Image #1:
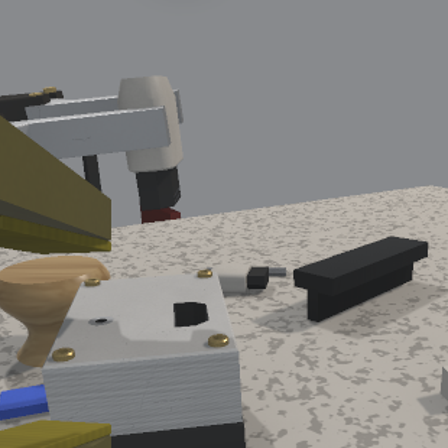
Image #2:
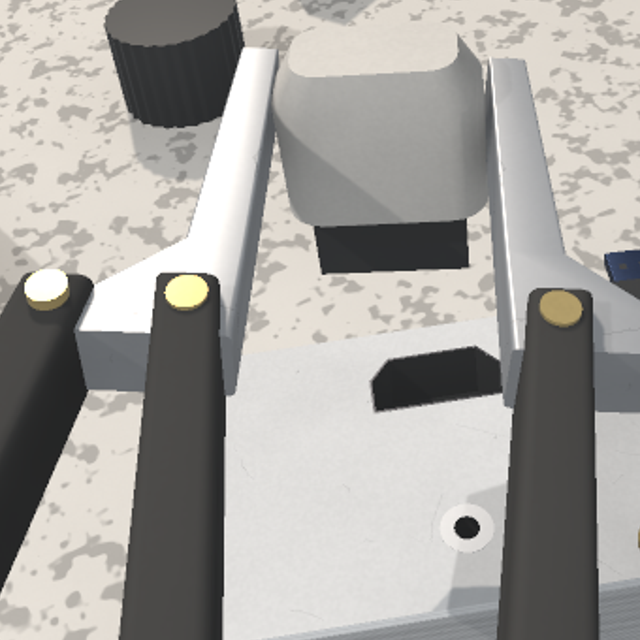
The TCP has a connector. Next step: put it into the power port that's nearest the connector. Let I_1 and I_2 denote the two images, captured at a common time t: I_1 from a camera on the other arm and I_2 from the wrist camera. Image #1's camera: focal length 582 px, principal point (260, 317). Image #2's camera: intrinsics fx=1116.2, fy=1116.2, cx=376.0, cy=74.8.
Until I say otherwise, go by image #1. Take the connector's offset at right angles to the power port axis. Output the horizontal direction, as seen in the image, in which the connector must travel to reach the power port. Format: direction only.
right
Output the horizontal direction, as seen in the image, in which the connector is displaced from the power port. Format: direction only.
left
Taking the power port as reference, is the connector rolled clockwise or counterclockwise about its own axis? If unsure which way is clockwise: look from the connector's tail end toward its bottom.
clockwise
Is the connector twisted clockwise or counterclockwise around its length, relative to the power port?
clockwise
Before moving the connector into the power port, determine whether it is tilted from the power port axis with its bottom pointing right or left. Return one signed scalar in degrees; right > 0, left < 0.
+3
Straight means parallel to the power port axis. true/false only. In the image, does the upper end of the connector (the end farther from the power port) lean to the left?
true
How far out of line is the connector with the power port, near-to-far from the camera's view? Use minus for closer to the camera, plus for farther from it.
+4.8 mm
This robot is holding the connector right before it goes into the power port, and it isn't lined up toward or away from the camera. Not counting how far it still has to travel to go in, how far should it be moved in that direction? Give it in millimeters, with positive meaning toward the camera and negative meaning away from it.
+4.8 mm
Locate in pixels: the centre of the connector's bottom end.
(162, 202)
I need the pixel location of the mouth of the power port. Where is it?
(190, 313)
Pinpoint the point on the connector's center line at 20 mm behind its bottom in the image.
(153, 139)
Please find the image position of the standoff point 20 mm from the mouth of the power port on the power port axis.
(186, 257)
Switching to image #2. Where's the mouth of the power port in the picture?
(436, 377)
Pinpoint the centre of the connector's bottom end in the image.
(395, 248)
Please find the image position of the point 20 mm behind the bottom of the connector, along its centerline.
(384, 150)
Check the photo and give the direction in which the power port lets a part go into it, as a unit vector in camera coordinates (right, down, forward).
[0.10, 0.82, 0.56]
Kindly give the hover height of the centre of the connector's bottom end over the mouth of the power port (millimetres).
37.6
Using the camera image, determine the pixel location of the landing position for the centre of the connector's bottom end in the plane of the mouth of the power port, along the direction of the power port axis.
(414, 408)
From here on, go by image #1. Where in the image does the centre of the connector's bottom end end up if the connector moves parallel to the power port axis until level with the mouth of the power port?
(173, 310)
